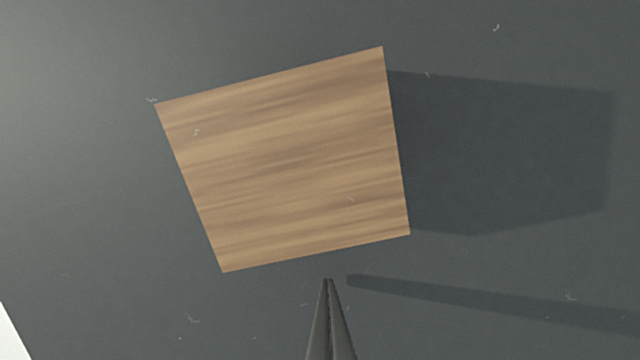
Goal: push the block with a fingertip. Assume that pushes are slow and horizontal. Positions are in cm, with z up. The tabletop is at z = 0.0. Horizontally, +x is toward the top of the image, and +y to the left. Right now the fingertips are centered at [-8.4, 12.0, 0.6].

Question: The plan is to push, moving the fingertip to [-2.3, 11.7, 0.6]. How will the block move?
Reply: It slides, and turns counterclockwise by about 10° (seen from above).

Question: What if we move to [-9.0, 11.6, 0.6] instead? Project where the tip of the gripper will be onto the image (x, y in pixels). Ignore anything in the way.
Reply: [334, 292]

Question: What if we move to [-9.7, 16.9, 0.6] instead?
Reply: [242, 301]
